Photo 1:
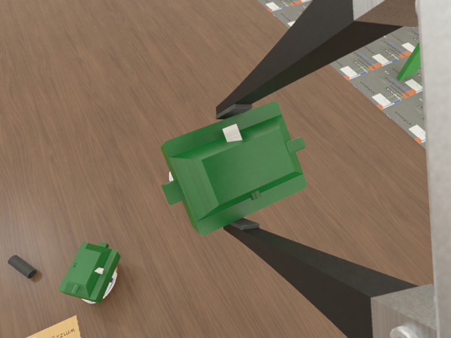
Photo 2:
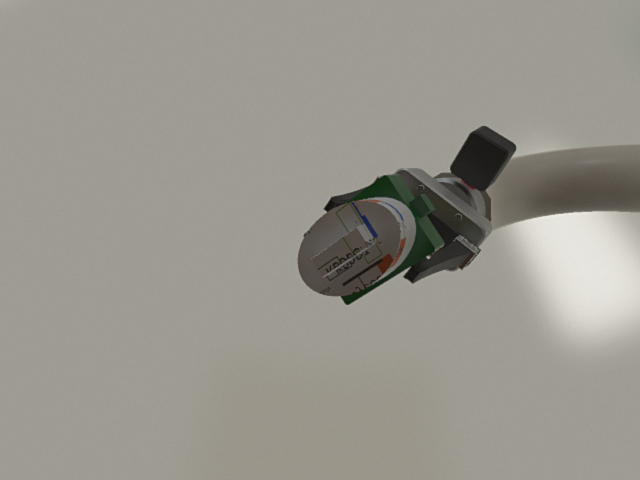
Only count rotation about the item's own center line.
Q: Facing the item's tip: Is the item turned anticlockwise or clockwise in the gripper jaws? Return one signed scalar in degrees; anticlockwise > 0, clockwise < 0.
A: -18.4
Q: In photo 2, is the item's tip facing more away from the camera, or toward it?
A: Toward
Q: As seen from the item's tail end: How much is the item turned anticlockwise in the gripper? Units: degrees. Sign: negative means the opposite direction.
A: 18.4
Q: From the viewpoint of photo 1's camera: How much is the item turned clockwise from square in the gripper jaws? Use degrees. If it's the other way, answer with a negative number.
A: -18.4
